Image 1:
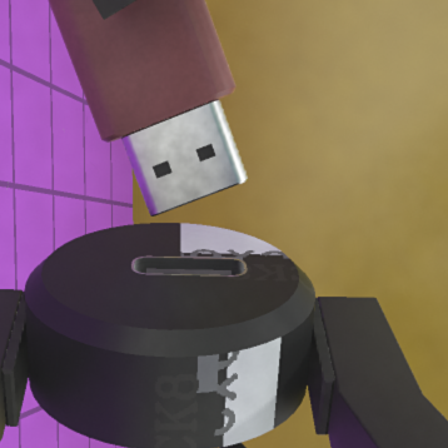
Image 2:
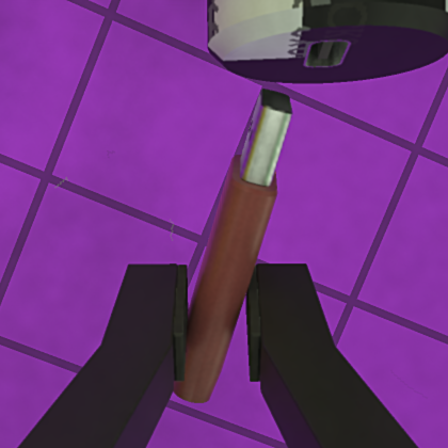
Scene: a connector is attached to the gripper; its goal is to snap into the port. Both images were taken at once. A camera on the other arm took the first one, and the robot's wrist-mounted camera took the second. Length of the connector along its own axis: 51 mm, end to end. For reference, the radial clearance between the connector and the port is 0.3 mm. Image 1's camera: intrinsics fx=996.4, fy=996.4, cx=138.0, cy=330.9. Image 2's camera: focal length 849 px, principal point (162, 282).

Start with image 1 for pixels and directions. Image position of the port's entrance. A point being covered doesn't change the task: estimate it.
(189, 266)
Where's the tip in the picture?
(199, 198)
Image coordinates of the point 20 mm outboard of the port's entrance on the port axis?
(193, 122)
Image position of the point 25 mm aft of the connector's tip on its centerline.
(135, 26)
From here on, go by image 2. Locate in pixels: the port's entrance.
(326, 54)
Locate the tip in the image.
(276, 99)
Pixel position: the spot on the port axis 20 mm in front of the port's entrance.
(328, 184)
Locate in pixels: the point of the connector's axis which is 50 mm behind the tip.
(194, 373)
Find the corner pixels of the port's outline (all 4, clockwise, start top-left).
(312, 41), (350, 40), (338, 65), (304, 67)
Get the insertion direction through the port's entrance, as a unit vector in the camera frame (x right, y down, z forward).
[-0.02, -1.00, 0.00]
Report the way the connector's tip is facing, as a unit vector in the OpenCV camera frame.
[0.24, -0.88, -0.41]
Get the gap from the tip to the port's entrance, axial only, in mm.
7.0 mm
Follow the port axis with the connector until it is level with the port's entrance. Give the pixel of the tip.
(275, 54)
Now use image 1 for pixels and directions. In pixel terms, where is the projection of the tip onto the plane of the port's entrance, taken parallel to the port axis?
(197, 244)
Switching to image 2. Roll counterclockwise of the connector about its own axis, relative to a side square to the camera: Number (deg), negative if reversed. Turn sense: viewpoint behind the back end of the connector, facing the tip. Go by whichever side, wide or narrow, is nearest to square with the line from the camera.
-5
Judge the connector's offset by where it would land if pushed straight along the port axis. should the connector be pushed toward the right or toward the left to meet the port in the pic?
toward the right
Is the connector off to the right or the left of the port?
It's off to the left.
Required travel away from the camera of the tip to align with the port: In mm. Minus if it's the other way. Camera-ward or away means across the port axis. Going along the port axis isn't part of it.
1.9
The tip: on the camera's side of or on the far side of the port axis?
Camera's side
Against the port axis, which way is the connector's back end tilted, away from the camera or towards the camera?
Away
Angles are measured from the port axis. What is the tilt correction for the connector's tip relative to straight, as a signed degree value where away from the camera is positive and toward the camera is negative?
+22°
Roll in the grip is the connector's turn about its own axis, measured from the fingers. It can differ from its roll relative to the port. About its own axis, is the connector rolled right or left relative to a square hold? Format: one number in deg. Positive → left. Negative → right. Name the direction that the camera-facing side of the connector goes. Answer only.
2
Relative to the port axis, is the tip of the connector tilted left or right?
Right
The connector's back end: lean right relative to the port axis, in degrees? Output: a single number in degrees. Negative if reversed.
-18
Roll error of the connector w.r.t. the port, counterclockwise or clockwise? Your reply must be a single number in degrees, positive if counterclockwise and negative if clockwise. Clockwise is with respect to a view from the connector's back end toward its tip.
-2
